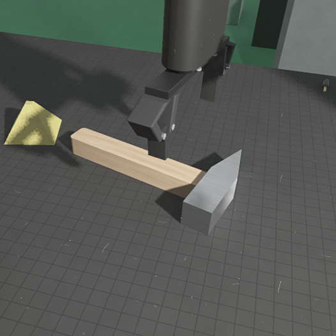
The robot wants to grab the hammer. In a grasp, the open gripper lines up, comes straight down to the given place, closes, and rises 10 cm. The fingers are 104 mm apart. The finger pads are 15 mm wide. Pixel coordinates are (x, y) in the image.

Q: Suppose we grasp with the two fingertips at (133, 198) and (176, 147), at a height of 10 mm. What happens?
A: It swings in the fingers, since they grip too far from its center of mass.
